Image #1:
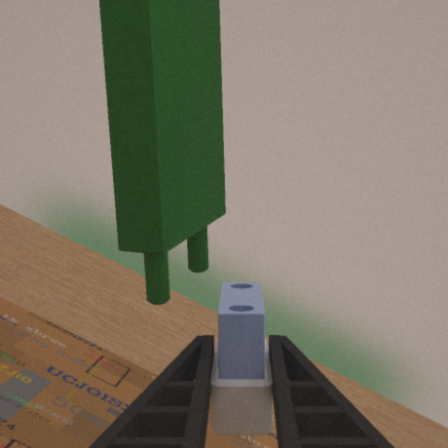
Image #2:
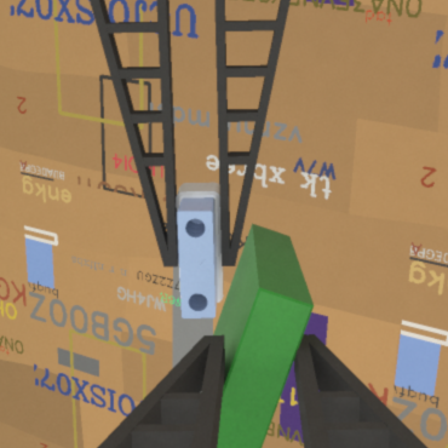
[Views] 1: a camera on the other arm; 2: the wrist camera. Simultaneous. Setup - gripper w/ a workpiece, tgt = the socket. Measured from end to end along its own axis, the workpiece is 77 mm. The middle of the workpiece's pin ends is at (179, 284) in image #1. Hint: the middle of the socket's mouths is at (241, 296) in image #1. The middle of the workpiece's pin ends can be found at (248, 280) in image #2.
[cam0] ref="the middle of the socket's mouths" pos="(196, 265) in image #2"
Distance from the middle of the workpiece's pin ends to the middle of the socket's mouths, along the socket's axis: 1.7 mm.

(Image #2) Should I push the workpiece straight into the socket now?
Not yet. Tilt the workpiece's rear end 8° away from the camera, pivoting on its leading end. Roll it 20° counterclockwise, as seen from its rear end. Move the workpiece 13.5 mm left and 1.8 mm toward the camera. Then guide it straight in.
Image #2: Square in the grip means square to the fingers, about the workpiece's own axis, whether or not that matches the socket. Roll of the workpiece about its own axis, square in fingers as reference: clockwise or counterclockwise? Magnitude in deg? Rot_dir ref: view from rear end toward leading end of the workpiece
Clockwise, 20°
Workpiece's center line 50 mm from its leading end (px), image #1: (167, 41)
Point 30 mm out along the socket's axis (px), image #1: (241, 152)
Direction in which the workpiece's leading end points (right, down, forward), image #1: [0.02, 0.96, 0.29]
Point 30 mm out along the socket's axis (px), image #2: (187, 312)
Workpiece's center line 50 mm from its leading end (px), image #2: (251, 337)
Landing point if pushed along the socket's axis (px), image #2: (248, 277)
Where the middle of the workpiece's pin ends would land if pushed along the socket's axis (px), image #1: (180, 292)
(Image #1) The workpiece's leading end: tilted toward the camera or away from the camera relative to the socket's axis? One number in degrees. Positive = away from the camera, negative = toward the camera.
8
